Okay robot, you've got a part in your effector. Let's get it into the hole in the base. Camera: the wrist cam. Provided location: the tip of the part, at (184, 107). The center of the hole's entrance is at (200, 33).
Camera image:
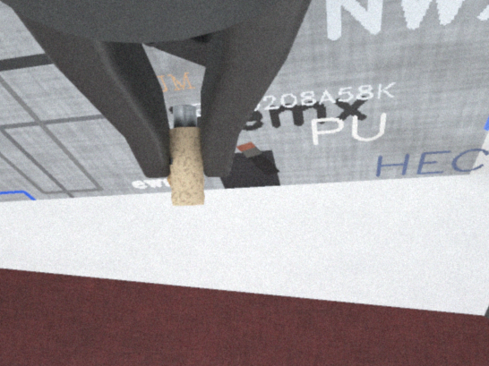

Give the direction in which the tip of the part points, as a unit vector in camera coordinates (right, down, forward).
[-0.03, -0.99, -0.11]
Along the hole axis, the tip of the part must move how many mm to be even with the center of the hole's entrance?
26.9 mm
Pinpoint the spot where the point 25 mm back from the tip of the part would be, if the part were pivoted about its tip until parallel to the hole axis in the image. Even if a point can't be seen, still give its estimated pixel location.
(176, 180)
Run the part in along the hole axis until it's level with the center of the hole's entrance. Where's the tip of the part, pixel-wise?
(192, 37)
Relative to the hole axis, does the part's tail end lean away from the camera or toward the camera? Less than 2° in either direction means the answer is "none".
away
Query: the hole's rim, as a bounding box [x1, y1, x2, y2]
[188, 24, 212, 42]
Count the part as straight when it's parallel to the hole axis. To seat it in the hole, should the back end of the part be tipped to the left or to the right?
left
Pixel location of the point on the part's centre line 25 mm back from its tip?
(187, 191)
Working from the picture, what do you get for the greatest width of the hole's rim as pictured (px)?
24 px
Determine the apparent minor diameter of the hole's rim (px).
19 px
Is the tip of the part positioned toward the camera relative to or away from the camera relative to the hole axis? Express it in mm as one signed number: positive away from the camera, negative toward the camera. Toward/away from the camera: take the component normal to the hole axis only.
+2.0
